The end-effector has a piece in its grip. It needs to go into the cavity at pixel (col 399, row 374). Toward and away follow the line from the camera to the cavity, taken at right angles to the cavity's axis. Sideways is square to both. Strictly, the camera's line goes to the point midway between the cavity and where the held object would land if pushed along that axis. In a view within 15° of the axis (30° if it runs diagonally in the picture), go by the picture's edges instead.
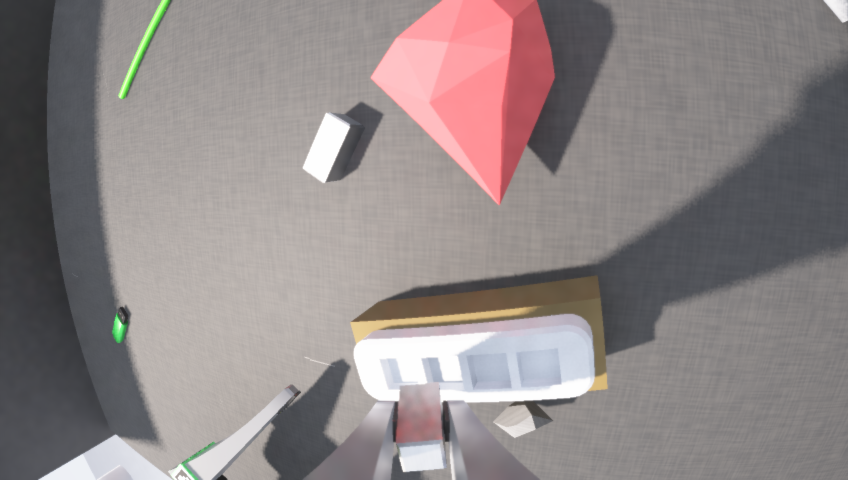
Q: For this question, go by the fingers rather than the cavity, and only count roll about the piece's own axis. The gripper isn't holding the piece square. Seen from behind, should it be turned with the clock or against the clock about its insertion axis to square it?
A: It should be turned with the clock.
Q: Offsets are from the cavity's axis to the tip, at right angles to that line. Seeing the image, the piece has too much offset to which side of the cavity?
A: The right
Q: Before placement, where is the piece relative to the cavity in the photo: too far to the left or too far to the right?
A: It's too far to the right.
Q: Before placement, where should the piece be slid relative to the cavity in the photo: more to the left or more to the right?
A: It should be slid more to the left.
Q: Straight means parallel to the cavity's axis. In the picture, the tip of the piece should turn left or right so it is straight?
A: right
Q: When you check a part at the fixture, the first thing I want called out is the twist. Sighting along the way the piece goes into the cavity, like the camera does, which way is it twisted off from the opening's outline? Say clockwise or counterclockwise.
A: clockwise
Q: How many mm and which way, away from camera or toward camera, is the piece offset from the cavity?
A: 8 mm toward the camera.
